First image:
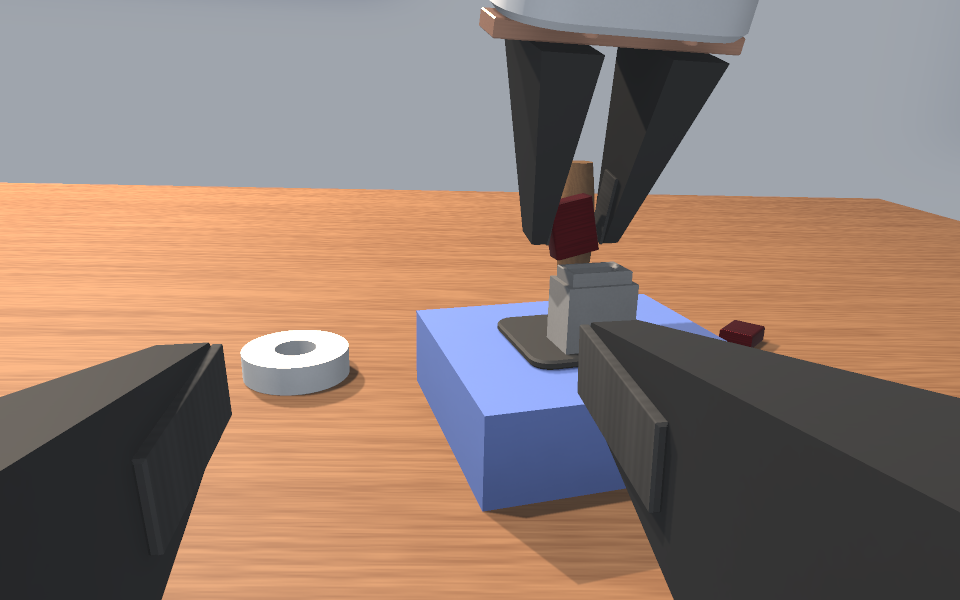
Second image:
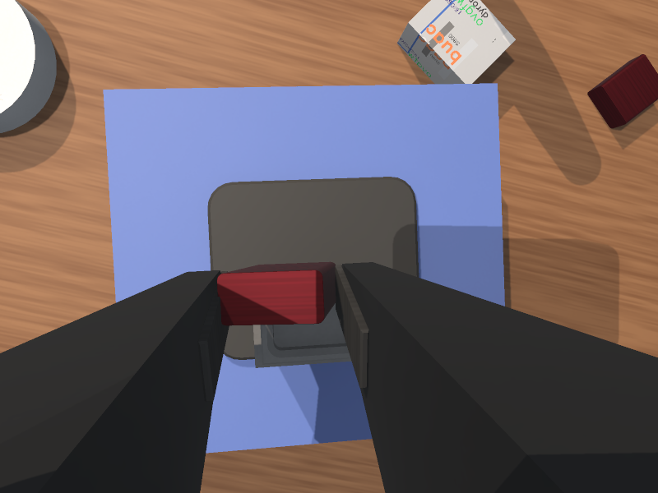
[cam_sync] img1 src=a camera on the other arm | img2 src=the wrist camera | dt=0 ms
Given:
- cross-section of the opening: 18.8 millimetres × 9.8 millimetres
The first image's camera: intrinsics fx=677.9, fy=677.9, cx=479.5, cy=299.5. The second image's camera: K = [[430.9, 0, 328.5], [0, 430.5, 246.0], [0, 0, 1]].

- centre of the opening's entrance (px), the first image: (594,267)
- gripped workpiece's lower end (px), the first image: (574,252)
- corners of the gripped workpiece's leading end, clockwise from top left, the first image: (549,255), (590,244), (600,249), (557,261)
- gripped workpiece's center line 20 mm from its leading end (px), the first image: (567,202)
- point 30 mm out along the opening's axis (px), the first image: (600,188)
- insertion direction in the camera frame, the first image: [-0.02, 0.95, 0.30]
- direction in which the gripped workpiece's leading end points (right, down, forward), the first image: [0.18, 0.92, 0.34]
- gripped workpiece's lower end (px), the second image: (295,283)
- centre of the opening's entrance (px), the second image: (315,327)
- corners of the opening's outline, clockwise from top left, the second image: (271,308), (356,303), (358,346), (273,352)
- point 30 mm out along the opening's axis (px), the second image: (325,369)
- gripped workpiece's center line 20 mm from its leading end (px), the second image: (271,297)
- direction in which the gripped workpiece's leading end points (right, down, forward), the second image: [0.12, -0.03, 0.99]
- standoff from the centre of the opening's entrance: 4 mm
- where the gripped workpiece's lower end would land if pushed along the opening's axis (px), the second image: (295,281)
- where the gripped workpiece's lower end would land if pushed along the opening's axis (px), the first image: (573,261)
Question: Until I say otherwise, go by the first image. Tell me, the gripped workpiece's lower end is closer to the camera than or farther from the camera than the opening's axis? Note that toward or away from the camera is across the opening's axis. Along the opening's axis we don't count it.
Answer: farther
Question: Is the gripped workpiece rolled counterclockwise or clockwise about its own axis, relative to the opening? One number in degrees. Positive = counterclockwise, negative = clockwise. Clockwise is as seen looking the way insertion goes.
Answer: 0
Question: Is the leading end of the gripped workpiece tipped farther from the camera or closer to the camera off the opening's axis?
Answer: farther
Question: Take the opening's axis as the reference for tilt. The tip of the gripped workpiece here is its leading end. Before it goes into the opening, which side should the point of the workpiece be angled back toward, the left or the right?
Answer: It should be angled back toward the left.
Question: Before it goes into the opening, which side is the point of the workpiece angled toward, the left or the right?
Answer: It's angled toward the right.
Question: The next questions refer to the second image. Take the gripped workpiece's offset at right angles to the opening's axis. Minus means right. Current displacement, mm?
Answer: 4 mm
